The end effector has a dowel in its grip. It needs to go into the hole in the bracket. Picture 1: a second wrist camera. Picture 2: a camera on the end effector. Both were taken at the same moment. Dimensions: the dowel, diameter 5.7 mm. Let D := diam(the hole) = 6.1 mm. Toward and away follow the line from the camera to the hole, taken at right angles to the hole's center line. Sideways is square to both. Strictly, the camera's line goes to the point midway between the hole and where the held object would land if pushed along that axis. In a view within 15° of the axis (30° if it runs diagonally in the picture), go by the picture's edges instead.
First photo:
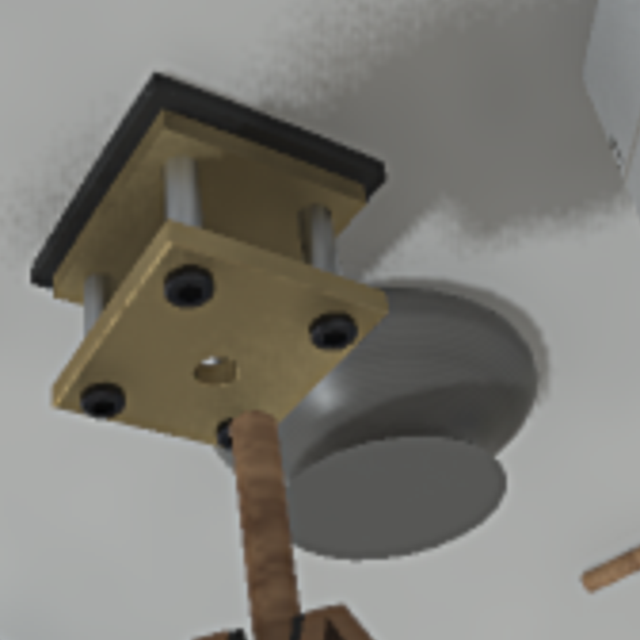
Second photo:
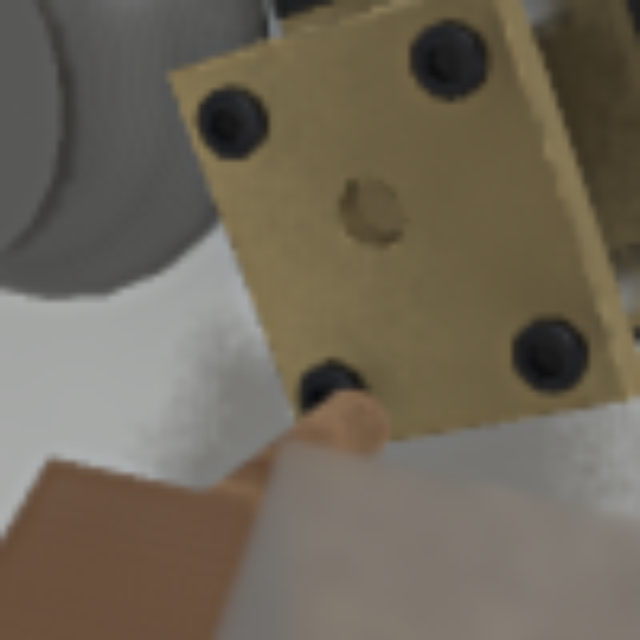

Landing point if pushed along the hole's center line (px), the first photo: (241, 313)
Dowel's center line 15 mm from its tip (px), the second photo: (261, 498)
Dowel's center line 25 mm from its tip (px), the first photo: (275, 610)
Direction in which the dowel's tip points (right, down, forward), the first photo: [-0.15, -0.88, 0.45]
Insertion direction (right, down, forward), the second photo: [0.48, -0.37, 0.79]
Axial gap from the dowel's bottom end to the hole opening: 17 mm
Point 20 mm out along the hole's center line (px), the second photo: (252, 295)
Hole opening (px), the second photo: (369, 214)
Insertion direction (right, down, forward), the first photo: [-0.15, -0.87, 0.47]
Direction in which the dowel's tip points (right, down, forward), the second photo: [0.50, -0.35, 0.79]
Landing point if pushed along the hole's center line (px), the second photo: (450, 341)
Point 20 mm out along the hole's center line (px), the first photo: (229, 497)
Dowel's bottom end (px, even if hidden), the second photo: (359, 421)
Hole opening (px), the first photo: (217, 373)
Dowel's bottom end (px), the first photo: (253, 421)
